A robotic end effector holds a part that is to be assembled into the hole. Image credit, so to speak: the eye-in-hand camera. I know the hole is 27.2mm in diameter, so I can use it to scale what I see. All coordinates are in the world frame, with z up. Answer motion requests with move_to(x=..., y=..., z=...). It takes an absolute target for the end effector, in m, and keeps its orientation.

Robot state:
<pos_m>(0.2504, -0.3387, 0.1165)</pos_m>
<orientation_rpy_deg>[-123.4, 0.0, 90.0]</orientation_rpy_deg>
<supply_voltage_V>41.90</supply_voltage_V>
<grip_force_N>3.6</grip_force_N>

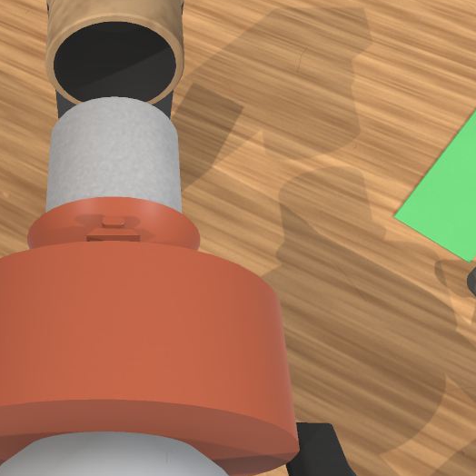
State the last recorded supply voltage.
41.90 V
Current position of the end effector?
(0.2504, -0.3387, 0.1165)
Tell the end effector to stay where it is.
move_to(x=0.2504, y=-0.3387, z=0.1165)
